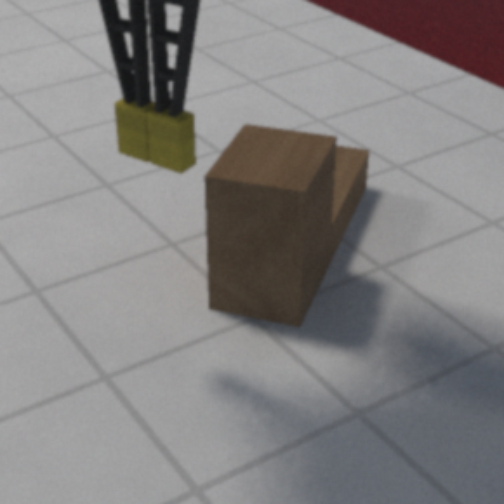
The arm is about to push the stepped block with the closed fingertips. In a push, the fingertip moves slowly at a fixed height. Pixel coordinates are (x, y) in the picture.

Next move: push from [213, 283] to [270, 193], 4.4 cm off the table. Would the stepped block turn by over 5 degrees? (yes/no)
no
